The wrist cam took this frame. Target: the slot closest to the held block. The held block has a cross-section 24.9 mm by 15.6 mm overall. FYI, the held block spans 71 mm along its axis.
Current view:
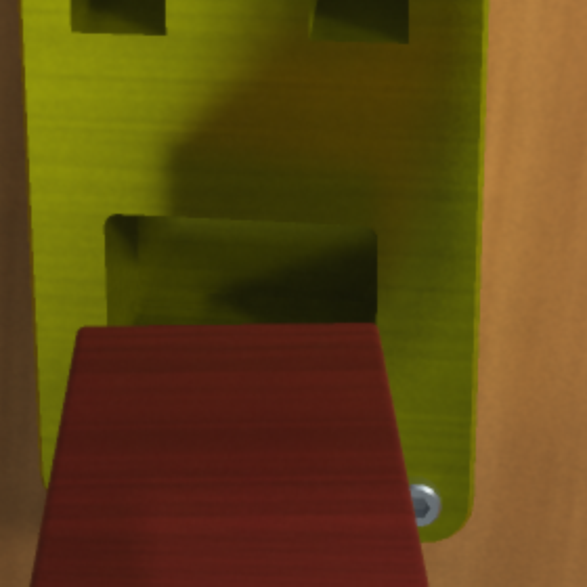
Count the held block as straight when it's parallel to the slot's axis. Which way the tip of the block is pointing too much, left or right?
It points too much to the left.
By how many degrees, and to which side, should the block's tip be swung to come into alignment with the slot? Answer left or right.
8 degrees, right
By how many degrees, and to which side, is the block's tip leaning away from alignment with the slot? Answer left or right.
8 degrees, left
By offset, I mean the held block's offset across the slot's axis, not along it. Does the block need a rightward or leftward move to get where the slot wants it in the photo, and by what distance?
Leftward, 0.9 mm
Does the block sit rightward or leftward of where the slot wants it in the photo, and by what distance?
Rightward, 0.9 mm
